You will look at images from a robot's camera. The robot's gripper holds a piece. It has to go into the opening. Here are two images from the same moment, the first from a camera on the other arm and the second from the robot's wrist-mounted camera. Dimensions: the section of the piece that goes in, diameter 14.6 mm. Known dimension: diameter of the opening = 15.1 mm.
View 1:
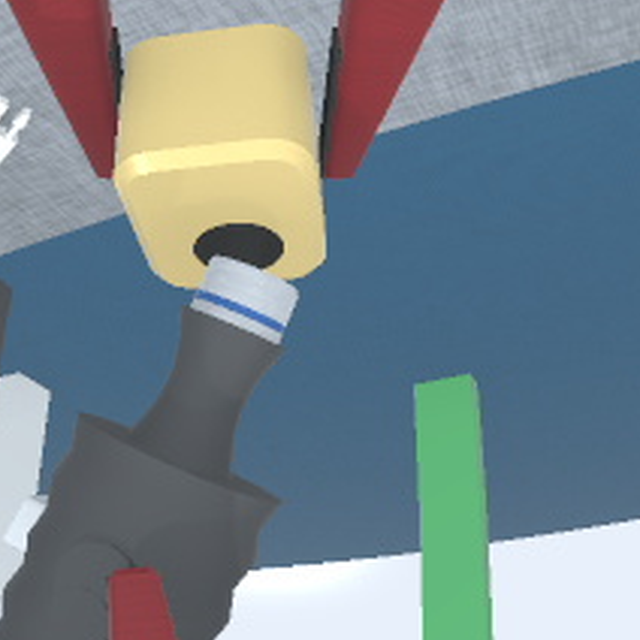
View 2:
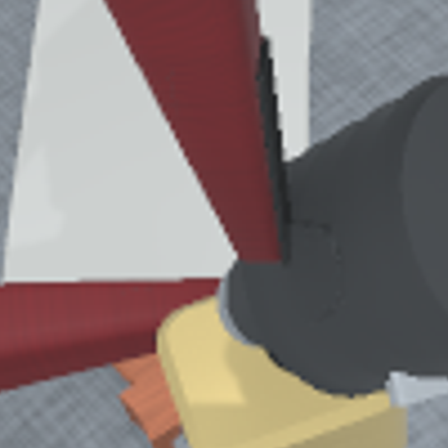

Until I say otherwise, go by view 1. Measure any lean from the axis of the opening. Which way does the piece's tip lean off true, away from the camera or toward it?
Toward
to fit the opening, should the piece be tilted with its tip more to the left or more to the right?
left
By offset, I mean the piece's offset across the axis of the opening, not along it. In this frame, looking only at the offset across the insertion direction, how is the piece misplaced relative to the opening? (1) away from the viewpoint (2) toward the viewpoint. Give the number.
2
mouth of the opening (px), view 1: (238, 249)
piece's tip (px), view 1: (256, 274)
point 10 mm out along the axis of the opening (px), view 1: (239, 301)
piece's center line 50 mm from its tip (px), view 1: (129, 570)
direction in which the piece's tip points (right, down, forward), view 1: [0.39, -0.92, 0.07]
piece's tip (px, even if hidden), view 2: (258, 303)
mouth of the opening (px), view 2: (307, 334)
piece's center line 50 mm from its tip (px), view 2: (399, 251)
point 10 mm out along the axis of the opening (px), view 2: (302, 306)
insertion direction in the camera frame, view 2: [-0.01, 0.35, 0.94]
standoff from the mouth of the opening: 9 mm
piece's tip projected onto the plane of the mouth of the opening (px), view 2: (264, 329)
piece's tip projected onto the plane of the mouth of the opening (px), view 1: (255, 225)
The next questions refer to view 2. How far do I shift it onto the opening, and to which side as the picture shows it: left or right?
7 mm to the right
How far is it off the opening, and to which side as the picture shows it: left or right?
7 mm to the left
